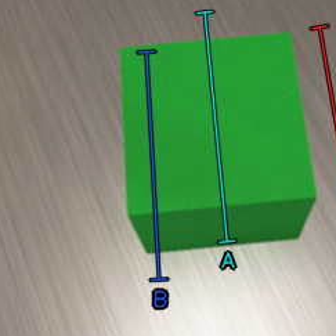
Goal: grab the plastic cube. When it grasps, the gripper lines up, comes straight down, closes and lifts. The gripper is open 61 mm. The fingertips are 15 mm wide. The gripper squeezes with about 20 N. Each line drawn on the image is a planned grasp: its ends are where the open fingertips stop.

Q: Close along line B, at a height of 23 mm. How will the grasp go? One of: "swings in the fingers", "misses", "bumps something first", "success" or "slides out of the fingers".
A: success
